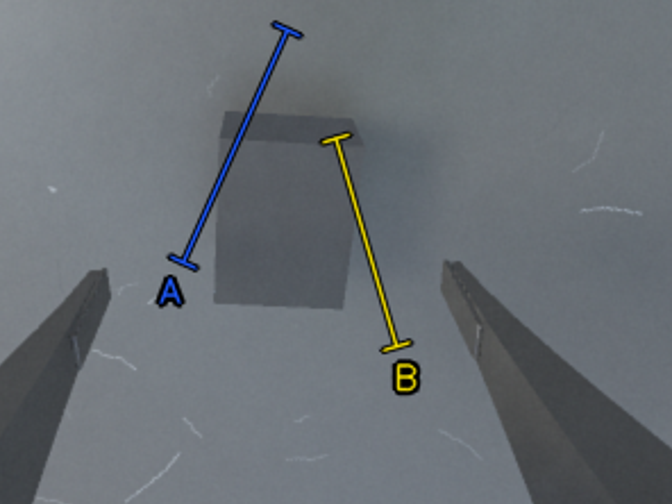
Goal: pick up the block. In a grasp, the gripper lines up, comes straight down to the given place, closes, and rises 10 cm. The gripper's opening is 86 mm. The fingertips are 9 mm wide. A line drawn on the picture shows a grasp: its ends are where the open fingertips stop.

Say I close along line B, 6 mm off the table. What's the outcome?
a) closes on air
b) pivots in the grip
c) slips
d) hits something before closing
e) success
d
